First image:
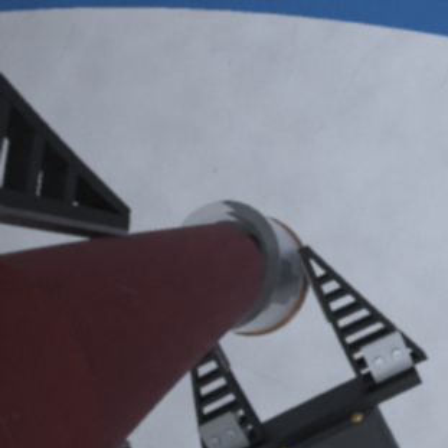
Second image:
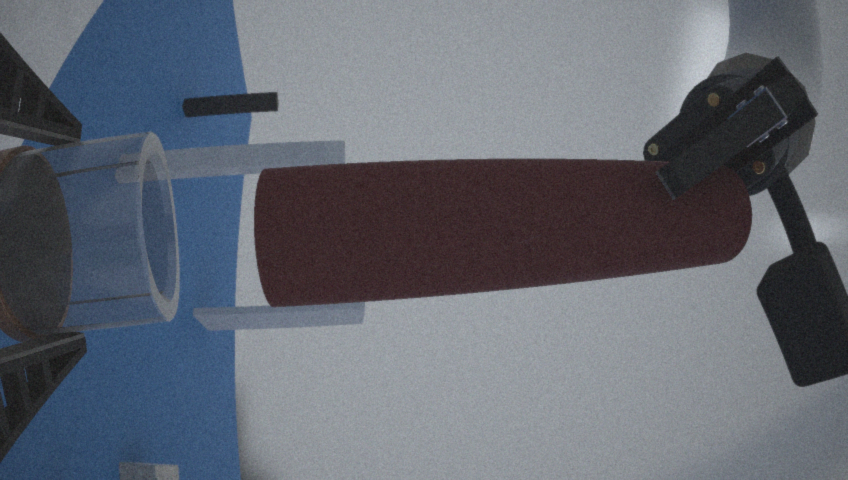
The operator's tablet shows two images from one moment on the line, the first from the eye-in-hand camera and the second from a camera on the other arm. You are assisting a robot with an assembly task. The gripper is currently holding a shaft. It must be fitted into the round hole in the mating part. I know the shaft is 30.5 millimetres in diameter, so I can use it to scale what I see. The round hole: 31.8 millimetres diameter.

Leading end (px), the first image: (215, 274)
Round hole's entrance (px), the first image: (220, 265)
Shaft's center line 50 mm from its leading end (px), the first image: (166, 299)
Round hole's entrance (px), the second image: (161, 226)
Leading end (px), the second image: (270, 237)
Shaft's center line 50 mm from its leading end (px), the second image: (491, 224)
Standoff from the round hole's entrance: 26.3 mm
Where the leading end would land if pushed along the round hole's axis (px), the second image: (155, 251)
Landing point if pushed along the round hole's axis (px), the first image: (243, 282)

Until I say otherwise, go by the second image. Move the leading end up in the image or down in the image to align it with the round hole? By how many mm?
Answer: Up, 5.5 mm

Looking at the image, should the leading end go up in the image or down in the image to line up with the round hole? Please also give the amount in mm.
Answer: Up, 5.5 mm

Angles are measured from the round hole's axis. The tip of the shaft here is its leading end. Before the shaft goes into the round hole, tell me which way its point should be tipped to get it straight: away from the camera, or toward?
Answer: Toward

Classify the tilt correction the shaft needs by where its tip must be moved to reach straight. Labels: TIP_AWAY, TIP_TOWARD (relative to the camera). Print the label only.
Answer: TIP_TOWARD

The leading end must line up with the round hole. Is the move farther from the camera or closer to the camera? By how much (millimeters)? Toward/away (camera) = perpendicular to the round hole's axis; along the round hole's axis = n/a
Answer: Farther, 9.0 mm

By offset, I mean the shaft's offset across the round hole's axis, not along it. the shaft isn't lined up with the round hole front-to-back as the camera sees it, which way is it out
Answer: forward, toward the camera

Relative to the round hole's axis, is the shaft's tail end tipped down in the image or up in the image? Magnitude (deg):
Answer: Down, 2°
